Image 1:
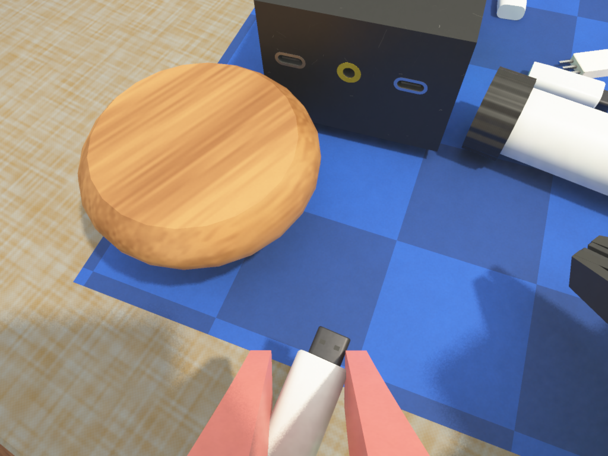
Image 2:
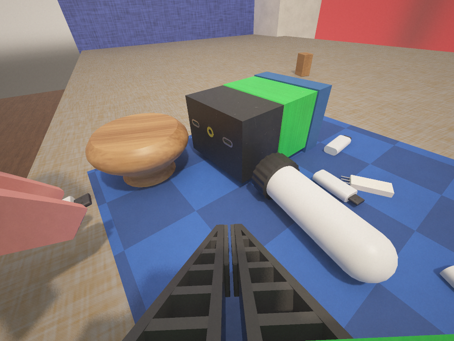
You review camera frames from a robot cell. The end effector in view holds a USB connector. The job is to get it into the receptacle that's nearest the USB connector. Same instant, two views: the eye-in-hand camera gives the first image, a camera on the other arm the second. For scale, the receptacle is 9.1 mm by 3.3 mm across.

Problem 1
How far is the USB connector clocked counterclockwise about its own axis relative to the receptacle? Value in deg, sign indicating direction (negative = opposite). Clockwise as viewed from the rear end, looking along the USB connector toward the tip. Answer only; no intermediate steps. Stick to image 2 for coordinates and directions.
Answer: 0
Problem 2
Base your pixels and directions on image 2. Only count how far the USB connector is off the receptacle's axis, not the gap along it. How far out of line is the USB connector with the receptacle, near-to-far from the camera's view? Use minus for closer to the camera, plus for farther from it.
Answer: -1.7 mm
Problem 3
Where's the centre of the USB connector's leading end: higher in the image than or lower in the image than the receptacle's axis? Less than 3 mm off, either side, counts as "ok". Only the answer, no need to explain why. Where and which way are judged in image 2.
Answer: ok
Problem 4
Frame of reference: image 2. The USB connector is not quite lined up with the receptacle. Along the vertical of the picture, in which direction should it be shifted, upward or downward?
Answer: Downward
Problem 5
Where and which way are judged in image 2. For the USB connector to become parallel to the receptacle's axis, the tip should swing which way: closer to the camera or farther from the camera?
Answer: Farther
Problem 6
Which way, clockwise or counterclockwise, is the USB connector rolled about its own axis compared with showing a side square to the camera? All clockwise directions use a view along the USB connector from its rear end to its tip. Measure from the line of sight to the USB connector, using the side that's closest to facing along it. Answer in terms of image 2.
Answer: Clockwise
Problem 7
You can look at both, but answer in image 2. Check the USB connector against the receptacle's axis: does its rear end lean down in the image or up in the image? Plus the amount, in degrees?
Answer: 4° down
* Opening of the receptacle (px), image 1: [410, 85]
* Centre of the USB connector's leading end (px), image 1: [335, 332]
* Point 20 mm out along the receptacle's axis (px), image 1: [396, 130]
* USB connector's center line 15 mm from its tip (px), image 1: [310, 392]
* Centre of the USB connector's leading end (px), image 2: [90, 198]
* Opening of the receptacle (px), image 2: [227, 142]
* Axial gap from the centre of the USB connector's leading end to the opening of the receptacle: 88.3 mm
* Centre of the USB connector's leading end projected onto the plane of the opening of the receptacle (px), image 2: [227, 138]
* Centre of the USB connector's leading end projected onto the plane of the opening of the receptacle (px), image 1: [412, 79]
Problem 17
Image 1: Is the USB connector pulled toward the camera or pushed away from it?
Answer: pulled
